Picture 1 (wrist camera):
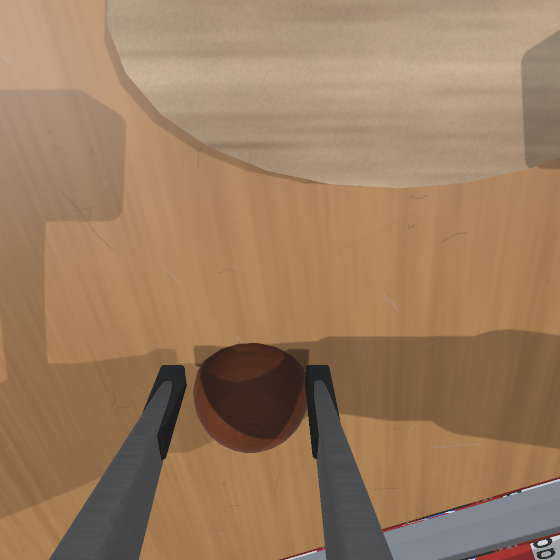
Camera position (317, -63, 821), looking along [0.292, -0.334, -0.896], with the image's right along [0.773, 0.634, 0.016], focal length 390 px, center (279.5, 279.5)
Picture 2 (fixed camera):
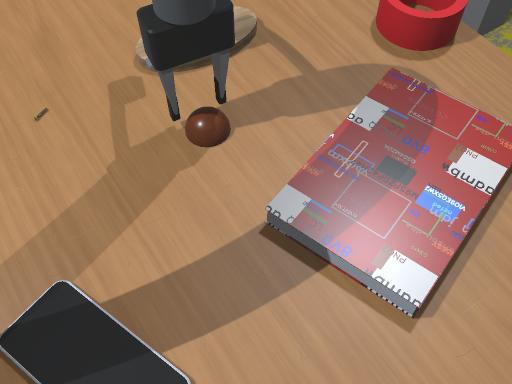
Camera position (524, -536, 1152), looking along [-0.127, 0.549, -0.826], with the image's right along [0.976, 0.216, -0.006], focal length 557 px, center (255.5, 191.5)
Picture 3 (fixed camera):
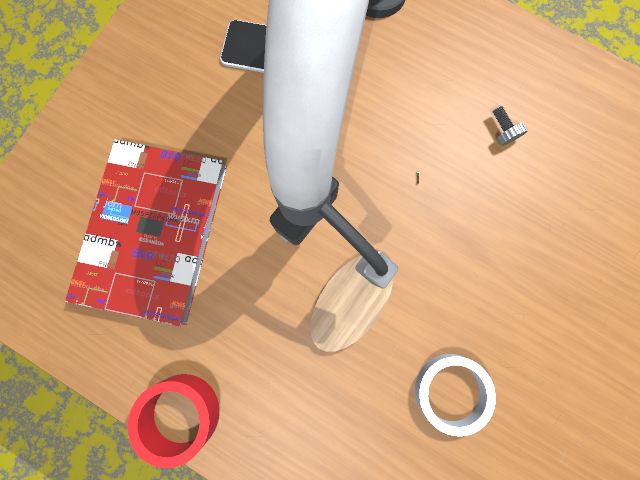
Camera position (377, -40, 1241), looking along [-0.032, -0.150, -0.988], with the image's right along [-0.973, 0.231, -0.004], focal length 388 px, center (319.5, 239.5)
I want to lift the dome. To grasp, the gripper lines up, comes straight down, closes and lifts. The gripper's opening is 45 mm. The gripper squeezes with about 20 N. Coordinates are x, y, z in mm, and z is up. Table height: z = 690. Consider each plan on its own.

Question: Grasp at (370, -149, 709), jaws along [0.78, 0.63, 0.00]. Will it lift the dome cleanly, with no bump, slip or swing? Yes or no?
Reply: No

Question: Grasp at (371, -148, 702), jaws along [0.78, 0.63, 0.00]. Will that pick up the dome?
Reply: No
